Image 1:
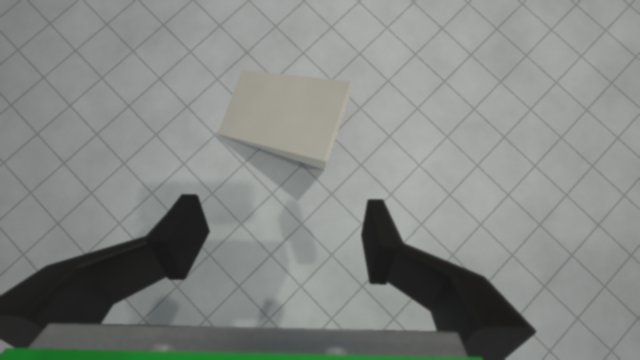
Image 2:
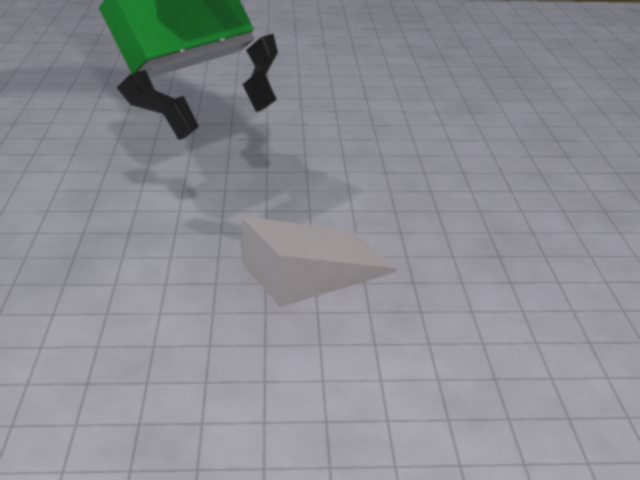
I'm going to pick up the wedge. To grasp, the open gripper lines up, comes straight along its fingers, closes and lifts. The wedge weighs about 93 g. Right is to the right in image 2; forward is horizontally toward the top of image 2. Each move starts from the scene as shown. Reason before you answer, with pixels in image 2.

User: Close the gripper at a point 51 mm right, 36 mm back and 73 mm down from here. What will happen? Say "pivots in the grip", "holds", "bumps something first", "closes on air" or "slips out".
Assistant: Open fingertips: (268, 261) and (333, 227)
Their height above the table: 19 mm
Way in: a finger hits the wedge at (254, 229).
Answer: bumps something first

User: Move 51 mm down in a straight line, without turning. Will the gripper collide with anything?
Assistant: Path of the gripper's tip: (229, 119) to (231, 188)
Height above the table: 93 mm to 41 mm
Nothing is in the way.
Answer: No.
